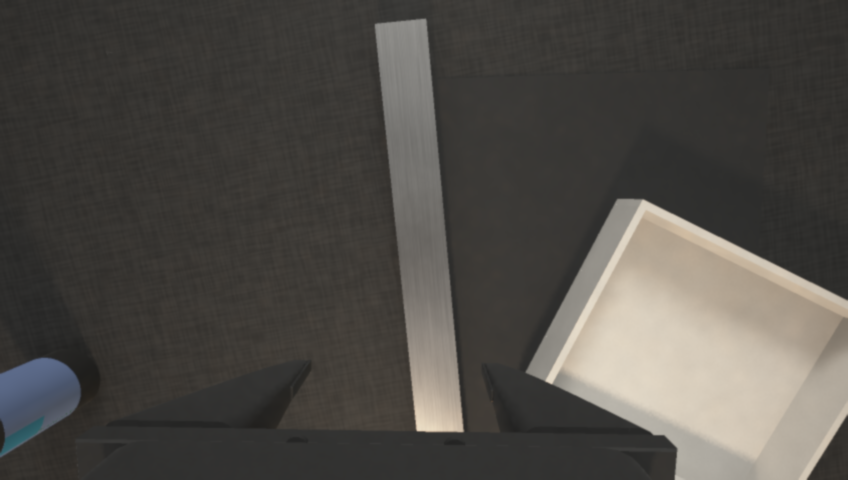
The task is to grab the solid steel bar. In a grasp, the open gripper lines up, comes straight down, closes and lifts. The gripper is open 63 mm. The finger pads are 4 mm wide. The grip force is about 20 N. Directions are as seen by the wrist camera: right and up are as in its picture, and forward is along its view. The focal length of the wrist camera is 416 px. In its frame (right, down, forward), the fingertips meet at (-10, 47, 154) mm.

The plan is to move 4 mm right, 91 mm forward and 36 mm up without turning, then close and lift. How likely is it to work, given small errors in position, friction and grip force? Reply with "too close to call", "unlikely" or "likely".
likely

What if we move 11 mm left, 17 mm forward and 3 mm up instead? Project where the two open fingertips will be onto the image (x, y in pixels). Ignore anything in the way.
(295, 345) and (447, 347)

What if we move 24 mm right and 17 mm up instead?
(377, 317) and (547, 320)

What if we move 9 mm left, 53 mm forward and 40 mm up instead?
(321, 253) and (448, 255)

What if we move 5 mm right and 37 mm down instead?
(326, 463) and (495, 465)
